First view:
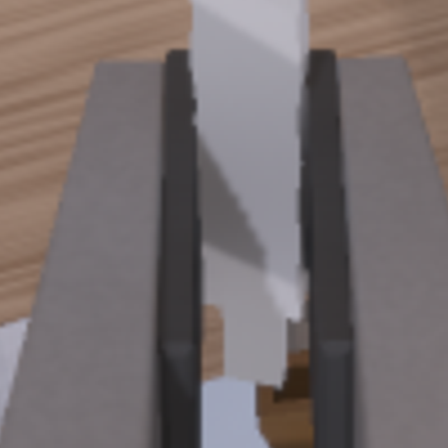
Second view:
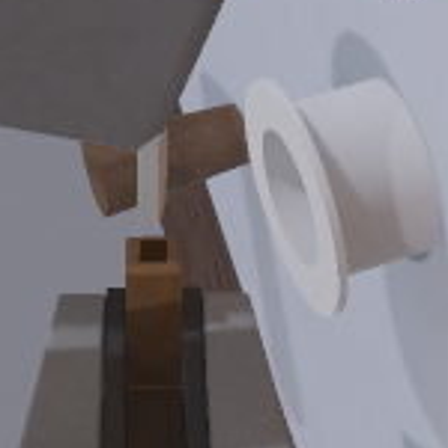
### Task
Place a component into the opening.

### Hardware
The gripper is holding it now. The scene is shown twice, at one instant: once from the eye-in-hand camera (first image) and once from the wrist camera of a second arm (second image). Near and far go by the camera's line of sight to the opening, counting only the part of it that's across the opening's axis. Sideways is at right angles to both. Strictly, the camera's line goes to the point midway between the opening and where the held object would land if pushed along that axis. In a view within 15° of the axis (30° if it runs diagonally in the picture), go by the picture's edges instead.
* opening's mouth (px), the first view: [304, 381]
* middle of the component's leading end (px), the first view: [256, 370]
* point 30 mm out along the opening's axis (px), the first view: [189, 145]
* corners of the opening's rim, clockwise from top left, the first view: [272, 368], [336, 360], [337, 395], [273, 402]
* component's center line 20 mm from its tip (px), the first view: [253, 210]
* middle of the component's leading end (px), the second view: [152, 211]
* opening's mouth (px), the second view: [153, 251]
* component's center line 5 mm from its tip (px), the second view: [151, 165]
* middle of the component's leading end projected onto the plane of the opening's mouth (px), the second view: [152, 238]
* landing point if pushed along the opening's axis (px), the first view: [265, 387]
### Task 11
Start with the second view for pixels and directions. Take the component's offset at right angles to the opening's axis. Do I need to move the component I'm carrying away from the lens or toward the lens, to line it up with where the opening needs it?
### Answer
I need to move it toward the lens.
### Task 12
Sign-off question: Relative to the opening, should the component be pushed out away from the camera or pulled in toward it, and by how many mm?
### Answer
In toward the camera, 2.6 mm
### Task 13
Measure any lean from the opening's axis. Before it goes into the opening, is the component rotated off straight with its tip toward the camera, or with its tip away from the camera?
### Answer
It's rotated with its tip away from the camera.
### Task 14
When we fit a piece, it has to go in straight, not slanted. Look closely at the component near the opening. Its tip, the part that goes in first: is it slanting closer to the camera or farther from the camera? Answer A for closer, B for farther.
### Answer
B
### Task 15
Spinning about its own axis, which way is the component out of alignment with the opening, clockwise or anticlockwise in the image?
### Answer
It's out clockwise.
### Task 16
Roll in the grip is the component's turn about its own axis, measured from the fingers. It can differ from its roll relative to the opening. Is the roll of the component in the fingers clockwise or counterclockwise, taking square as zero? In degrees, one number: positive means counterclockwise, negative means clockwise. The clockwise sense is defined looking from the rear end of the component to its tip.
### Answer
-11
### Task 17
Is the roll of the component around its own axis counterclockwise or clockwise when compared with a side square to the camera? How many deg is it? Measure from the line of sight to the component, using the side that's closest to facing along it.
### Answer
Hard to tell from this view: probably between 24° clockwise and 8° counterclockwise. A closer look or another angle would help.
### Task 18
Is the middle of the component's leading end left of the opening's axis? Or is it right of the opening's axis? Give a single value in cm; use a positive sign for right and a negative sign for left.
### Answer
-0.01
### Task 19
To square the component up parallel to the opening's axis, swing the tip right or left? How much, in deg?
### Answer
0°
